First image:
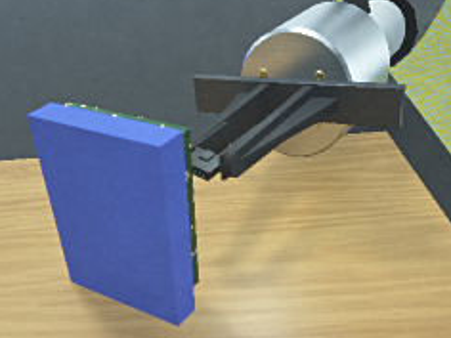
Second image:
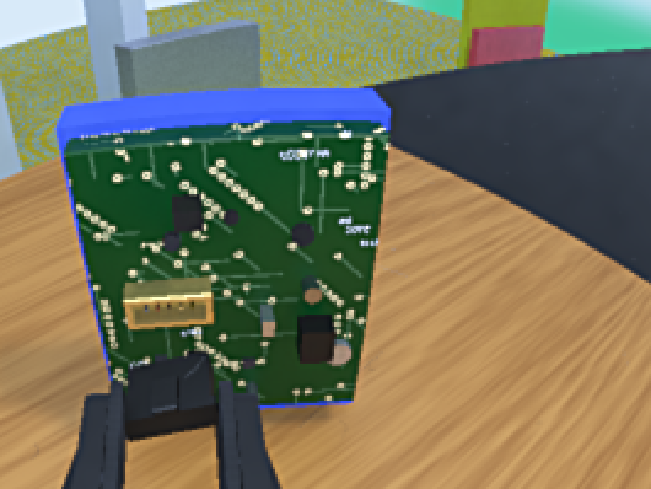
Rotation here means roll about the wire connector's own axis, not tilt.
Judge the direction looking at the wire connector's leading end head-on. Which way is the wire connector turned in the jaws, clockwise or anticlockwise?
clockwise
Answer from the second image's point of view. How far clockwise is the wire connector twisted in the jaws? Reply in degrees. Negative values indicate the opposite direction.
-16
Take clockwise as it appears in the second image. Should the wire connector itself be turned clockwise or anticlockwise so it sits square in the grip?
clockwise
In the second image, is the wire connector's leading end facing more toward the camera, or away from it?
away
